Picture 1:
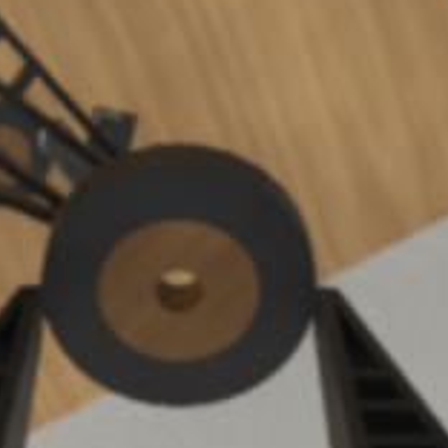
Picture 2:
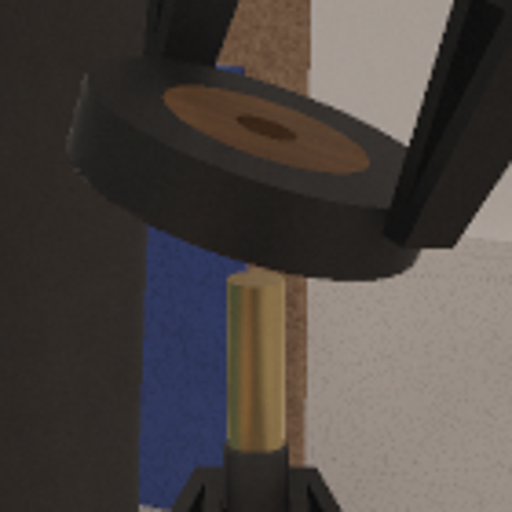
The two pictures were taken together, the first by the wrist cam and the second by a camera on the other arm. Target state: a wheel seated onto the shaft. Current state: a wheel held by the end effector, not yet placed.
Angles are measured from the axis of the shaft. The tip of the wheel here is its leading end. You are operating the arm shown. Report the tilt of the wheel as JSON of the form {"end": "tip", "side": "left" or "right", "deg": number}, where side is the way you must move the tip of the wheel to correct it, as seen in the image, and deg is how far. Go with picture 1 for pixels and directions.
{"end": "tip", "side": "left", "deg": 15}
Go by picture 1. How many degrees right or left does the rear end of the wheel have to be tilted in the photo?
15° right.
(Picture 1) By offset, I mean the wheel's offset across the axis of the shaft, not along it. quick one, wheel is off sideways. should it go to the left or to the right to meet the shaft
to the left
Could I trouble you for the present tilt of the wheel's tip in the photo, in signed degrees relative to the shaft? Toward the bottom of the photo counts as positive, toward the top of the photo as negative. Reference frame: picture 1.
-10°
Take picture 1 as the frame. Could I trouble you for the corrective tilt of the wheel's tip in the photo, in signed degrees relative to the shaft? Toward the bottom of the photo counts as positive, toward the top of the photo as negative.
+10°
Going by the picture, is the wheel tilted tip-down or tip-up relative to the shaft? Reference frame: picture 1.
tip-up
